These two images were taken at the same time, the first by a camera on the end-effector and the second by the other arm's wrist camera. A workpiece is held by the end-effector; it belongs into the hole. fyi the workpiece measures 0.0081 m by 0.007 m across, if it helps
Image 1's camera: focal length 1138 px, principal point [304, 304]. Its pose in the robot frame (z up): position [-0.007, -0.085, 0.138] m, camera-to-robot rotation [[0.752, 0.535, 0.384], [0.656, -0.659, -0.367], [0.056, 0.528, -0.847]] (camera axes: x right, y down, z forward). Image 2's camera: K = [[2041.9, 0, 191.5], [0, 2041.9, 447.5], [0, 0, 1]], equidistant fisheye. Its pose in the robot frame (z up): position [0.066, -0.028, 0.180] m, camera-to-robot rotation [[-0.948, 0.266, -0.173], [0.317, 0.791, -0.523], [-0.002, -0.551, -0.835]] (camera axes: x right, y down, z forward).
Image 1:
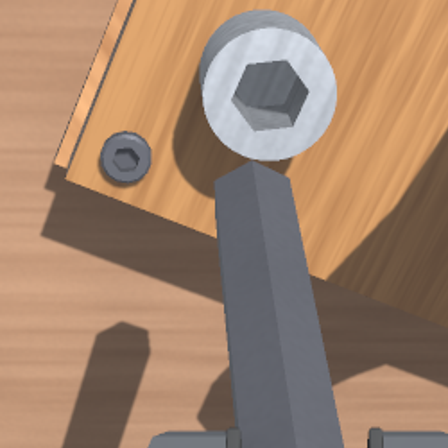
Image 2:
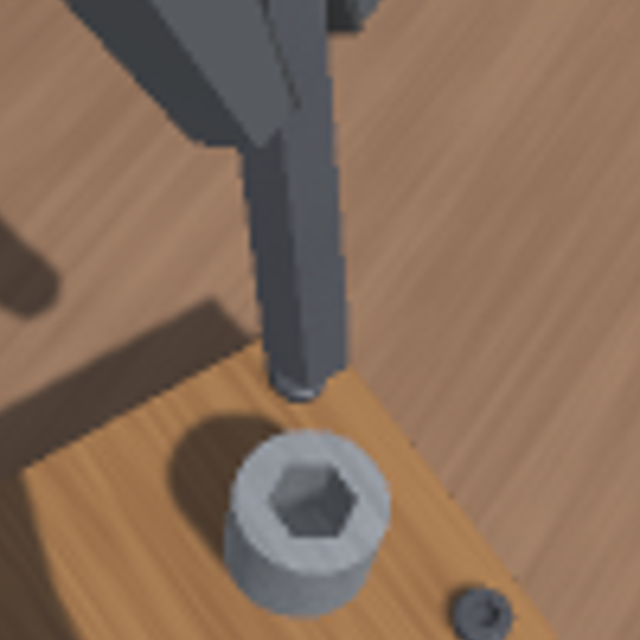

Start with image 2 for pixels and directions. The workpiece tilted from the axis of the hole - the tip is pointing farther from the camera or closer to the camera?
Closer
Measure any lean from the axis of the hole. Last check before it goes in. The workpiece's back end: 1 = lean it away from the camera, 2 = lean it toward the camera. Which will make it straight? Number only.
2
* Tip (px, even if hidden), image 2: [308, 352]
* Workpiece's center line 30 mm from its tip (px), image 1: [282, 407]
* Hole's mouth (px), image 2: [312, 500]
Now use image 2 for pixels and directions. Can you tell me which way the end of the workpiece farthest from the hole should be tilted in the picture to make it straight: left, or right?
Right
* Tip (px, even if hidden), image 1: [251, 195]
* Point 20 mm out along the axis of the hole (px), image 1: [289, 150]
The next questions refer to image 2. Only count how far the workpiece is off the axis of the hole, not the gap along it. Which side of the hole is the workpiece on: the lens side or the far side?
the far side
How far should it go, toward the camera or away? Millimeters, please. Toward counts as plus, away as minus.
+4.6 mm
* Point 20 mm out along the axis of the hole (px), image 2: [343, 397]
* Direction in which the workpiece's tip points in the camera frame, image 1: [-0.11, -0.59, 0.80]
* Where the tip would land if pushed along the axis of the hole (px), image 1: [239, 142]
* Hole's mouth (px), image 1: [270, 96]
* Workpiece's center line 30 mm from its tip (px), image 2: [284, 113]
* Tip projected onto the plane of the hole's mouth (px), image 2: [283, 445]
